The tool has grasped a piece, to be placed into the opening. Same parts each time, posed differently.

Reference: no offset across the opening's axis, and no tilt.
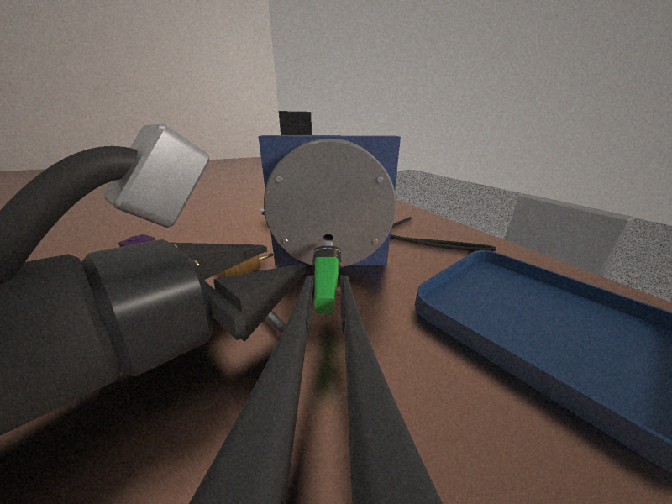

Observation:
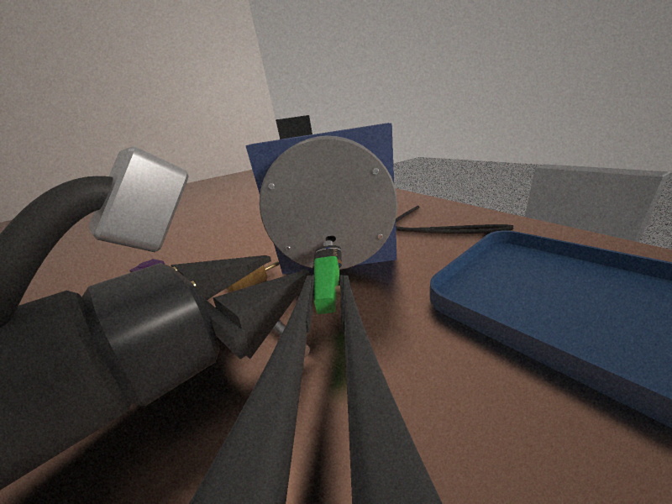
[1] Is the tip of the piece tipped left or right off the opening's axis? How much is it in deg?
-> 0 degrees
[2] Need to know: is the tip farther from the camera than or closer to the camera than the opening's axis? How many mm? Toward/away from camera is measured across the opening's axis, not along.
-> Farther, 2 mm
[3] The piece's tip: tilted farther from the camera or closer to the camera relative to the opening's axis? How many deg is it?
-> 0 degrees

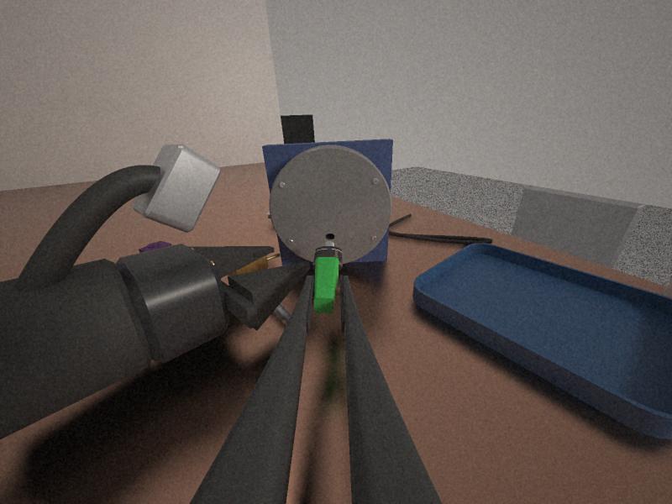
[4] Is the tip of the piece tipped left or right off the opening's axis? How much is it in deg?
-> Right, 1 degree
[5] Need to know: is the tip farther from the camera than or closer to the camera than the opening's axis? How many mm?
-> Closer, 6 mm
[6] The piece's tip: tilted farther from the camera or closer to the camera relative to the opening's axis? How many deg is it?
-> 0 degrees
